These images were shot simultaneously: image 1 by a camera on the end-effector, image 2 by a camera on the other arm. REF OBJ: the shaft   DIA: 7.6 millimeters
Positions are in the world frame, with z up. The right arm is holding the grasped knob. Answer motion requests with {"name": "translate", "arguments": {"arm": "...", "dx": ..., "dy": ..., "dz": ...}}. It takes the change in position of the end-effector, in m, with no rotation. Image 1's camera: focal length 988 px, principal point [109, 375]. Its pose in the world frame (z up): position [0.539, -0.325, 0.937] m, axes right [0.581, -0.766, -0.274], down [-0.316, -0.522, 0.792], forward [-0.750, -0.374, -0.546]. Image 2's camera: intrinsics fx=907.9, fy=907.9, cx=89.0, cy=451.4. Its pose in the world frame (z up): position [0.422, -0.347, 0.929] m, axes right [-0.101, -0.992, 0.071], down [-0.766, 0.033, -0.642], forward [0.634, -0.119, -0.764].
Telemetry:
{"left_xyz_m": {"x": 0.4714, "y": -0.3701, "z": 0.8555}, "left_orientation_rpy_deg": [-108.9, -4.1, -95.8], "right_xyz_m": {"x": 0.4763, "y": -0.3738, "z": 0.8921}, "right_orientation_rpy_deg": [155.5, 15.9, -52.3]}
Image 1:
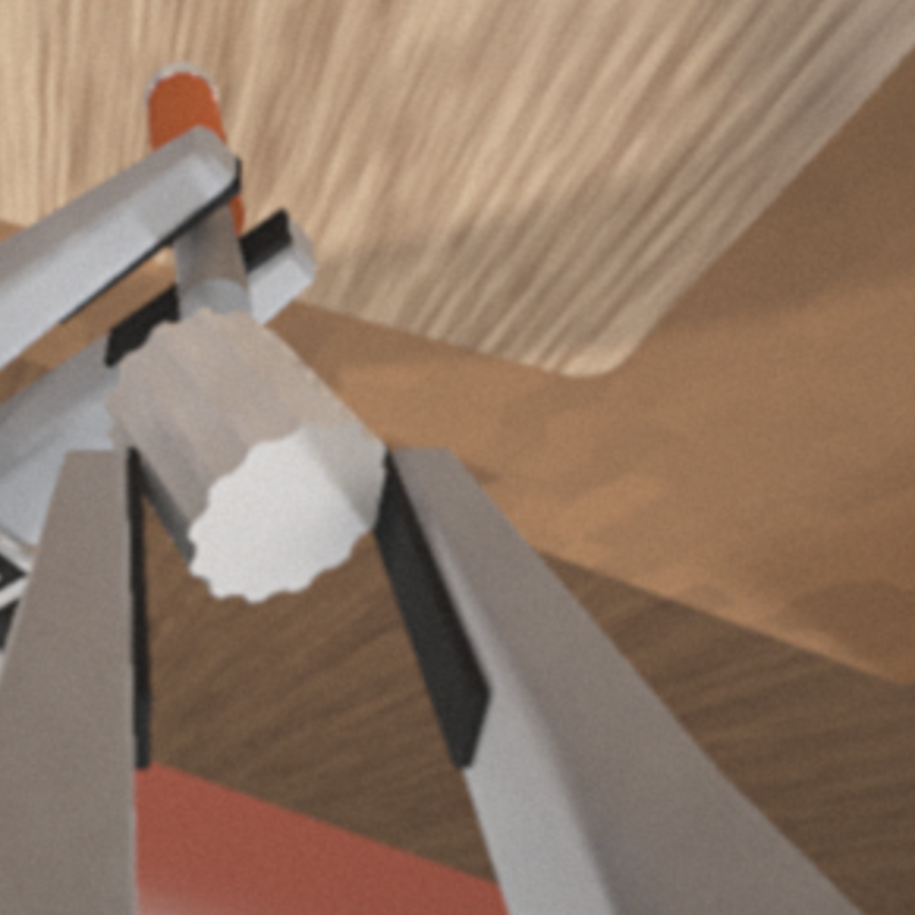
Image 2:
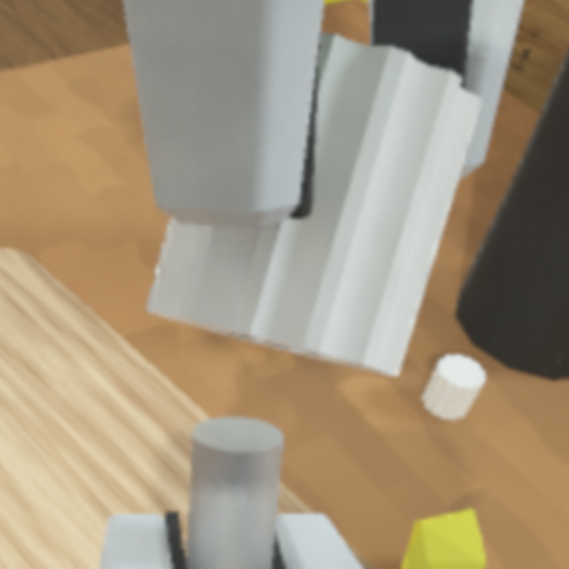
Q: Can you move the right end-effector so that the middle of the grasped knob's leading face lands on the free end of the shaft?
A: {"name": "translate", "arguments": {"arm": "right", "dx": 0.0001, "dy": 0.0002, "dz": -0.0105}}
